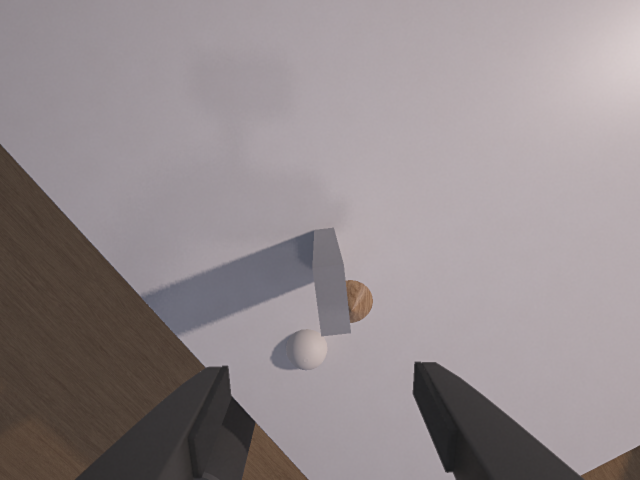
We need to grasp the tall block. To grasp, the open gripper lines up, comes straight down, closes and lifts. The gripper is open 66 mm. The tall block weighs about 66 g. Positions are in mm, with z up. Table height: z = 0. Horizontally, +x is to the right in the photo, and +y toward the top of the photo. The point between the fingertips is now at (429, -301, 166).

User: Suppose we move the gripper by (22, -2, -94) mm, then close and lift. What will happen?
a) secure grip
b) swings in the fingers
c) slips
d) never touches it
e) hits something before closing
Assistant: a

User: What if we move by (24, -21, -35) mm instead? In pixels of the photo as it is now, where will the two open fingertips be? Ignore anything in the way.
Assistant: (302, 368) and (437, 366)

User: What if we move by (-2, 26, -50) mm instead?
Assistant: (251, 268) and (382, 266)
